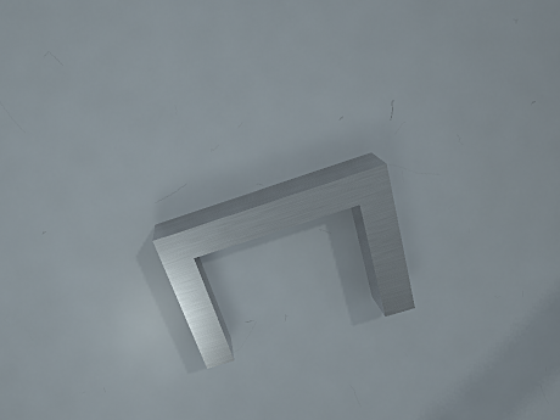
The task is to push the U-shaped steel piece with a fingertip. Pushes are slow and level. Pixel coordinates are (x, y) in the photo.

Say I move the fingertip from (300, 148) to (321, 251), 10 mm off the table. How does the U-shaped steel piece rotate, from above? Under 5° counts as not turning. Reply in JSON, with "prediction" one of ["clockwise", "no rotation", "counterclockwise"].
{"prediction": "clockwise"}
